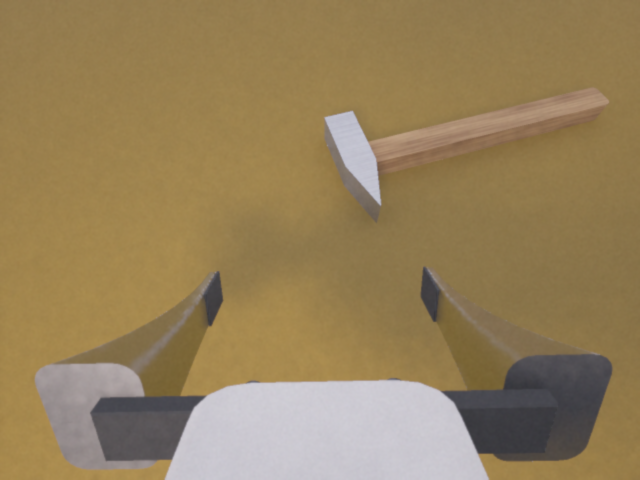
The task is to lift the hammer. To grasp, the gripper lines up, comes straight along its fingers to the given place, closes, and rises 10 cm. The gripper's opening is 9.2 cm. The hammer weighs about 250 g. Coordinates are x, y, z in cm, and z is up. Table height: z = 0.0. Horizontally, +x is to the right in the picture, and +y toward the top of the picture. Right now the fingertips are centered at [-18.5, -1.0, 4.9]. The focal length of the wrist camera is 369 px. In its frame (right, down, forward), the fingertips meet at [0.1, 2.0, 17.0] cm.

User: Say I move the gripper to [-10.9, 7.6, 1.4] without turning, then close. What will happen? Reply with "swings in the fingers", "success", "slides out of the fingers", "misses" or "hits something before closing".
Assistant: hits something before closing

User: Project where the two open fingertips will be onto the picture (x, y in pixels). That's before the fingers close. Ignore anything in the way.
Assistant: [368, 181] and [509, 178]
